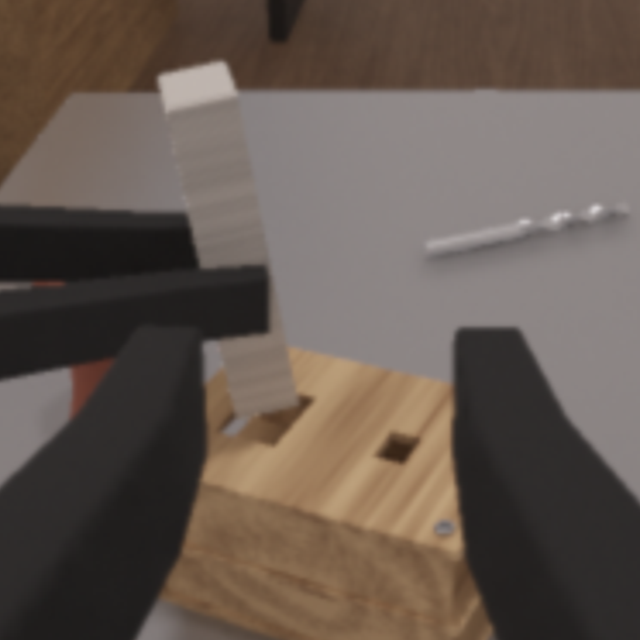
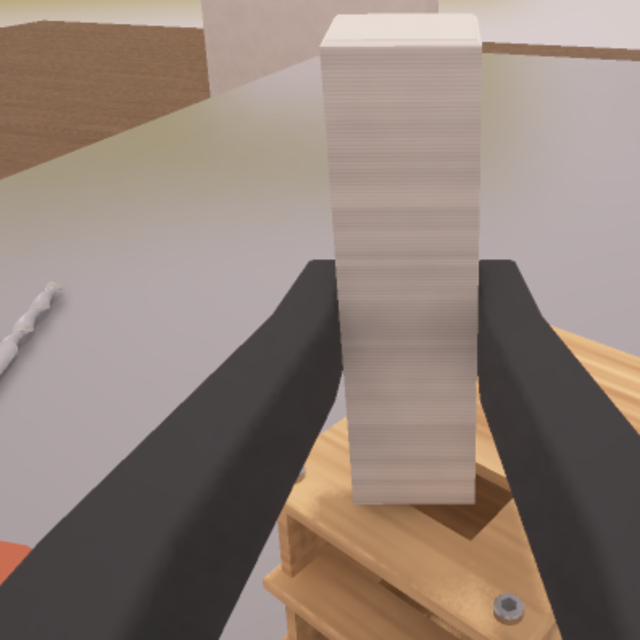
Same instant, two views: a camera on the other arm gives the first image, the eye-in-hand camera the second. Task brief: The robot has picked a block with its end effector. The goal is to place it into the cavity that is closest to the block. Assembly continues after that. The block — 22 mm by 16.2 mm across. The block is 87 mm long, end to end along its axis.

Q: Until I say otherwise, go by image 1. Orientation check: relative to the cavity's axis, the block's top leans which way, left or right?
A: left
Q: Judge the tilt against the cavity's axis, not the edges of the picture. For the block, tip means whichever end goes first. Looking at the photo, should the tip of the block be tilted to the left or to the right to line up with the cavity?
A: To the left.
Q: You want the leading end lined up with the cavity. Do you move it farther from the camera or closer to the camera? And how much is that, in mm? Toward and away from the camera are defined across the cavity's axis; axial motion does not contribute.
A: 6.4 mm closer
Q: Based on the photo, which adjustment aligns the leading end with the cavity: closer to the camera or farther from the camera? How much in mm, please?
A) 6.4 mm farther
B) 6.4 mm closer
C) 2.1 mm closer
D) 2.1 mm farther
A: B
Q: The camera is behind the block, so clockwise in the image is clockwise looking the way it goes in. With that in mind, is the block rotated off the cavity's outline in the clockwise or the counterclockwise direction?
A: It's rotated off in the counterclockwise direction.
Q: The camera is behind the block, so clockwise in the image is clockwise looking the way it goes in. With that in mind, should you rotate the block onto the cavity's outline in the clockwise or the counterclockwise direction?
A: Rotate it in the clockwise direction.
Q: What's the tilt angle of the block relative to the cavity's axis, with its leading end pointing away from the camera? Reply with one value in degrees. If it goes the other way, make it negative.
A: 0
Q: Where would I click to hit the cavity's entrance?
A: (266, 414)
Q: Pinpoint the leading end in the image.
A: (261, 391)
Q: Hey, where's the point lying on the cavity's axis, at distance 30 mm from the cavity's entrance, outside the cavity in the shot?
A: (257, 314)
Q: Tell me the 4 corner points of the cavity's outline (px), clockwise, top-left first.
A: (259, 383), (317, 398), (274, 447), (214, 430)
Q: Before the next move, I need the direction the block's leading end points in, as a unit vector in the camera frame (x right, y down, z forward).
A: [0.13, 0.88, 0.45]
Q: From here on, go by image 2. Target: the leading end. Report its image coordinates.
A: (415, 473)
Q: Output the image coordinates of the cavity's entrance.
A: (448, 485)
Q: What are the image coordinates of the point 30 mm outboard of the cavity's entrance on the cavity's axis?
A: (449, 349)
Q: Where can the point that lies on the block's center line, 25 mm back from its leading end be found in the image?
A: (412, 368)
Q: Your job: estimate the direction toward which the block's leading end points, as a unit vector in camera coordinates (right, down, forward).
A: [0.01, 0.91, 0.42]
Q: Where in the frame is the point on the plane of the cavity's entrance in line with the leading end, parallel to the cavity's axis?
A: (415, 485)
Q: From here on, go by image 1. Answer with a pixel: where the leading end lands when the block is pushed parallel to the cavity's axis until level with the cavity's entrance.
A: (262, 400)
